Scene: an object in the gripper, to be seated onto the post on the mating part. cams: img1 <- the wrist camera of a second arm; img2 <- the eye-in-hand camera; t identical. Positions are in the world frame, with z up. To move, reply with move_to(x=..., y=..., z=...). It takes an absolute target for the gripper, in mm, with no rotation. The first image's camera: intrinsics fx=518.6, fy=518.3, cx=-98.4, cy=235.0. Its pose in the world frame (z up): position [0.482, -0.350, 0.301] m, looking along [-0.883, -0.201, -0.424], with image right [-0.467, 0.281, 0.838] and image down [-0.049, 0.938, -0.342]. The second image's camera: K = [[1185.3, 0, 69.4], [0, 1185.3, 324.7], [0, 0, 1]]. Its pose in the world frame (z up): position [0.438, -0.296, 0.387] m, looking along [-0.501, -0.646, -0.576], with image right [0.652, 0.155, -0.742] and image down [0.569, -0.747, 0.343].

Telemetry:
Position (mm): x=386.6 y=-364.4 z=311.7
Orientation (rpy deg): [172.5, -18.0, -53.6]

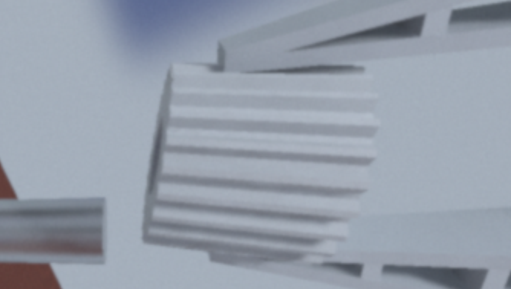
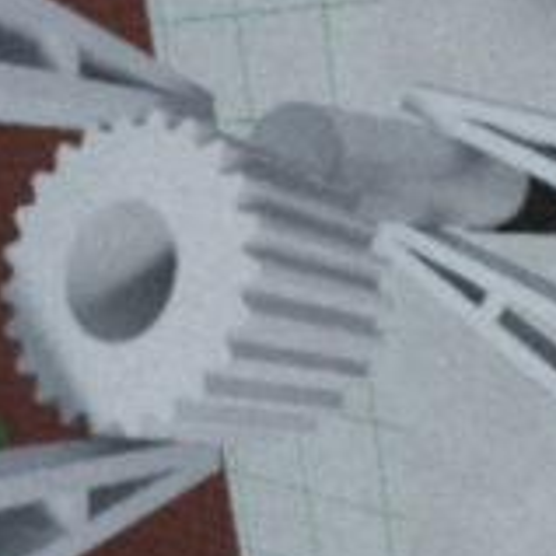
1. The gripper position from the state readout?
x=386.6 y=-364.4 z=311.7

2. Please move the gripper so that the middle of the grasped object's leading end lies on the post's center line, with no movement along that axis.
move_to(x=377.0, y=-353.9, z=307.3)

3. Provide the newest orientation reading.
[172.5, -18.0, -53.6]

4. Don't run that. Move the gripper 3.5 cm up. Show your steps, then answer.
Now at x=386.6 y=-364.4 z=311.7
Move by x=0.0 y=0.0 z=35.0
x: 386.6 + 0.0 = 386.6
y: -364.4 + 0.0 = -364.4
z: 311.7 + 35.0 = 346.7
Final answer: move_to(x=386.6, y=-364.4, z=346.7)
